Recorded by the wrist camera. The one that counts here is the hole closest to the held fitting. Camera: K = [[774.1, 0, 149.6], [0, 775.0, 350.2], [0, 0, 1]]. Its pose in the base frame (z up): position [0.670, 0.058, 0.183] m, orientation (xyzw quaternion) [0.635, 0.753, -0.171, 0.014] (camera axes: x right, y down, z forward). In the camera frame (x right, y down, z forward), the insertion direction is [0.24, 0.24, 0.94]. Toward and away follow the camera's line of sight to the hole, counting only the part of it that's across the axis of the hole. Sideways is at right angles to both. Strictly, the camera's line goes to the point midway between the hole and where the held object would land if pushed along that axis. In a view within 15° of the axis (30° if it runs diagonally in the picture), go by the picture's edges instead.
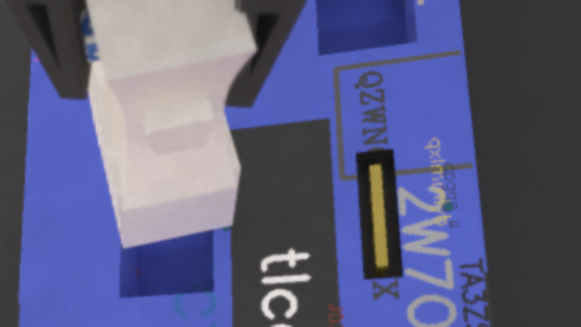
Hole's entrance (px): (166, 232)
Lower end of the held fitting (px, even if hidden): (160, 174)
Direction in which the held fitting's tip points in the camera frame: [0.03, 0.32, 0.95]
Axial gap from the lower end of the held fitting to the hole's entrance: 21.4 mm
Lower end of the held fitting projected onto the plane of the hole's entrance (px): (183, 220)

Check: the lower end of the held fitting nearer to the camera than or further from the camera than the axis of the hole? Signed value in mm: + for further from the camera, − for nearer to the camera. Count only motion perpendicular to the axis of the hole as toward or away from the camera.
0.3

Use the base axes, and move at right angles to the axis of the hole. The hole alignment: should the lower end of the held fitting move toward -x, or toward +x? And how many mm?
2.8 mm +x

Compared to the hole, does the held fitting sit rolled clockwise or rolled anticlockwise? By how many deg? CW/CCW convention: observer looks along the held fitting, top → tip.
14 deg anticlockwise

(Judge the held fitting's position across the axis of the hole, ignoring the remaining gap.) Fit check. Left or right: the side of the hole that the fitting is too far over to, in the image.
Right

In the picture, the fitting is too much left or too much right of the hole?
Too much right

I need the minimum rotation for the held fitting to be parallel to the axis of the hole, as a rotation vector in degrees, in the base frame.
[11, 7, 0]

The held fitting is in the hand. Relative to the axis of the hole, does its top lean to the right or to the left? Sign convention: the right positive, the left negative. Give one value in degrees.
13

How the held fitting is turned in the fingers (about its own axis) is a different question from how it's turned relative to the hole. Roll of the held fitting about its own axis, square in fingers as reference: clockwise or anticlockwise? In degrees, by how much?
17 deg anticlockwise

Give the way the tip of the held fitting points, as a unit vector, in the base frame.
[0.12, -0.19, -0.98]
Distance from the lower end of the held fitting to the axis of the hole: 4.4 mm
